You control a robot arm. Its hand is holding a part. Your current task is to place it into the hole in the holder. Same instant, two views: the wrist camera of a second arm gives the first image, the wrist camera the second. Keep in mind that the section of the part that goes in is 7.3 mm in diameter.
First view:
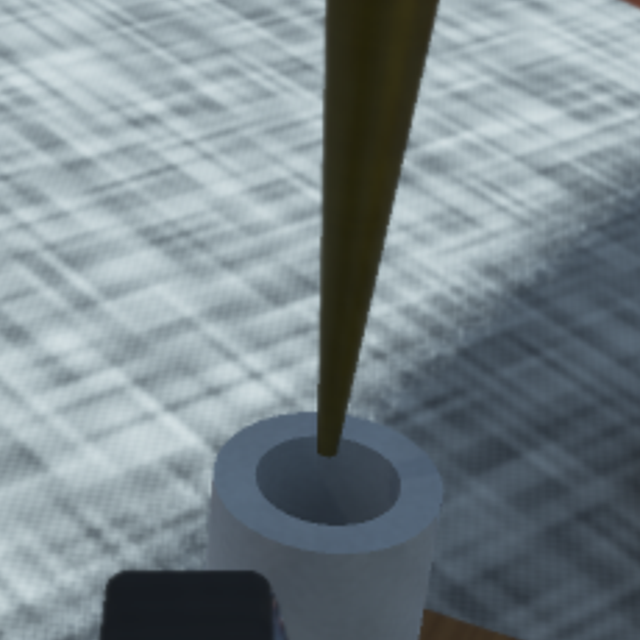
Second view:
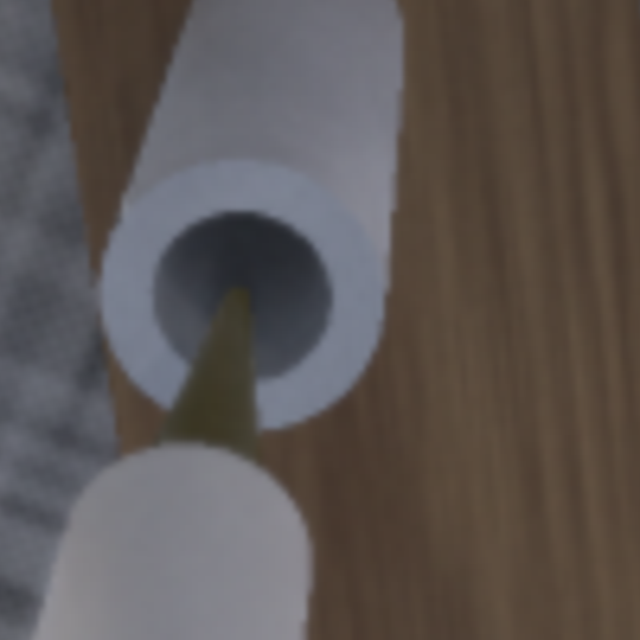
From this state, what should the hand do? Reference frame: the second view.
It's lined up and straight, so push it straight in.
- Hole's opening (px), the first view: (328, 479)
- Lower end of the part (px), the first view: (327, 450)
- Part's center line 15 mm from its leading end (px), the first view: (349, 264)
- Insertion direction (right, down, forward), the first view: [-0.07, 0.80, 0.60]
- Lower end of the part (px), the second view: (237, 299)
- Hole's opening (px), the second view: (242, 297)
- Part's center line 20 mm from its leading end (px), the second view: (213, 424)
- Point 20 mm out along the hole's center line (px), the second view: (216, 418)
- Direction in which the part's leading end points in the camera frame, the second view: [0.00, -0.40, 0.92]
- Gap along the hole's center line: 3.1 mm
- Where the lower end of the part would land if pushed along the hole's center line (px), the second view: (240, 282)
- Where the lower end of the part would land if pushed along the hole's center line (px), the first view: (322, 486)
